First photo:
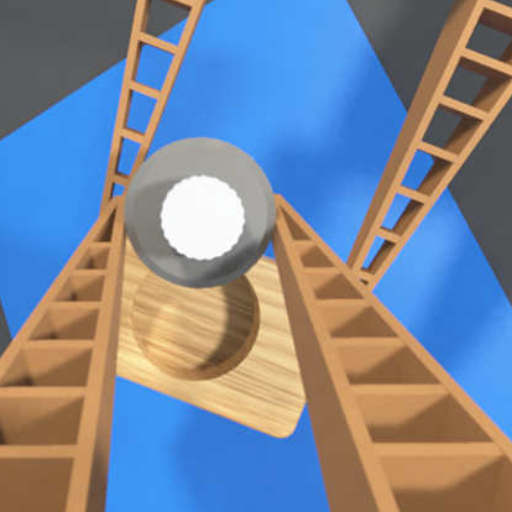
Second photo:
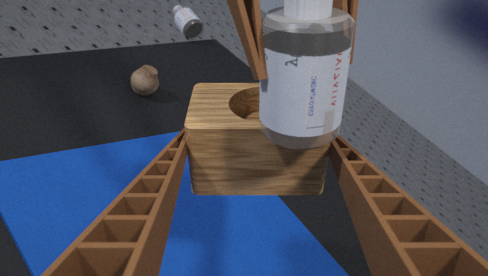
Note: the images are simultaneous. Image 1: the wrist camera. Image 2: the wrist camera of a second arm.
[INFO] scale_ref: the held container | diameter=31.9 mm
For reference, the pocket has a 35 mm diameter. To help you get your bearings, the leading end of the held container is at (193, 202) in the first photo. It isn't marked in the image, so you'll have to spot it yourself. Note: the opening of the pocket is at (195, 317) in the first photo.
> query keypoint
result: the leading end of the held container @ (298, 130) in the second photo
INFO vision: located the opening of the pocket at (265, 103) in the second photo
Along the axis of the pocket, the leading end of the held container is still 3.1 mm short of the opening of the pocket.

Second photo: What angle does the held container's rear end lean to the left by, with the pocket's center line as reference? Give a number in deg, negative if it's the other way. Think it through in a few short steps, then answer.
Leading end at (298, 130)
30 mm back along its center line: (303, 59)
If it were straight, that would be at (305, 60)
The difference has a component of 1.6 px to the left
At about 2.8 px/mm, that's 1.6 / 2.8 = 0.6 mm
Its rear end leans asin(0.6 / 30) = 1° that way, so its leading end points to the right
Final answer: 1

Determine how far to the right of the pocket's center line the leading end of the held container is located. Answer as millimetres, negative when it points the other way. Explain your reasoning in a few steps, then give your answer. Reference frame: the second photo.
Leading end at (298, 130), pocket at (265, 103)
Gap along the axis ≈ 3.1 mm
Pushed straight in, it lands at (298, 137)
Its miss has a component of 34.5 px to the right
Scale that way ≈ 2.28 px/mm
Offset = 34.5 / 2.28 = 15.1 mm
Final answer: 15.1

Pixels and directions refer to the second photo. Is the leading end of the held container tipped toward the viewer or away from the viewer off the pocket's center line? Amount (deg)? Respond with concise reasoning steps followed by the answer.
Leading end at (298, 130)
30 mm back along its center line: (303, 59)
If it were straight, that would be at (305, 60)
The difference has a component of 1.3 px away from the viewer
At about 1.07 px/mm, that's 1.3 / 1.07 = 1.2 mm
Its rear end leans asin(1.2 / 30) = 2° that way, so its leading end points toward the viewer
Final answer: Toward, 2 degrees

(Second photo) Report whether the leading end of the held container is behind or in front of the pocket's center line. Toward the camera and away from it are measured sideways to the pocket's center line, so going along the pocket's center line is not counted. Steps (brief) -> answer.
Leading end at (298, 130), pocket at (265, 103)
Gap along the axis ≈ 3.1 mm
Pushed straight in, it lands at (298, 137)
Its miss has a component of 31.6 px toward the viewer
Scale that way ≈ 1.17 px/mm
Offset = 31.6 / 1.17 = 27.0 mm
Final answer: In front
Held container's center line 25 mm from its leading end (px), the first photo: (196, 208)
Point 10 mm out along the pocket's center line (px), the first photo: (197, 322)
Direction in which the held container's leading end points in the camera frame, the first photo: [0.01, -0.07, 1.00]
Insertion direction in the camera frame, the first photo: [0.01, -0.02, 1.00]
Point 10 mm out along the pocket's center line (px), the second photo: (266, 84)
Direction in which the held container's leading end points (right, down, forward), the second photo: [0.01, 0.85, 0.53]
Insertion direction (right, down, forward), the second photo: [0.00, 0.83, 0.56]
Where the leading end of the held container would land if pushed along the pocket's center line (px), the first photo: (192, 202)
